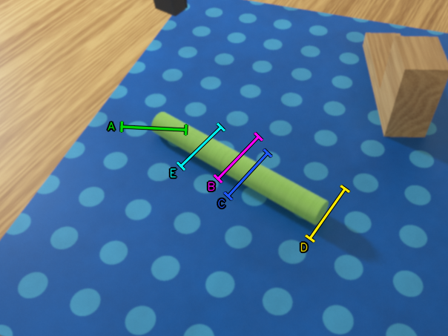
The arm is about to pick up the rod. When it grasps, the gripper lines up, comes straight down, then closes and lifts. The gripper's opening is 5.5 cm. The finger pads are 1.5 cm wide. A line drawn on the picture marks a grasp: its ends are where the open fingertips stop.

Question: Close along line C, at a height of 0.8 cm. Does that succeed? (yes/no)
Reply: yes
